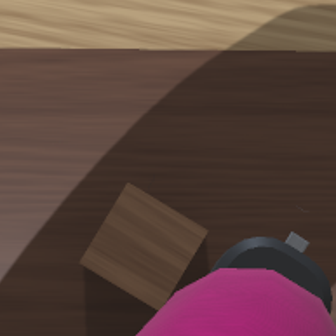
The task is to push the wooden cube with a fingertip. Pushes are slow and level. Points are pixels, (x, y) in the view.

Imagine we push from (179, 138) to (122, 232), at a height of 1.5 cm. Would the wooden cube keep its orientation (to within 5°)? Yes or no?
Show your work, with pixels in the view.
In the view, it goes mostly down.
The center of mass is at (144, 248).
The push's line passes left of the center of mass.
Pushing down, left of the center of mass, turns it counterclockwise.
Answer: No
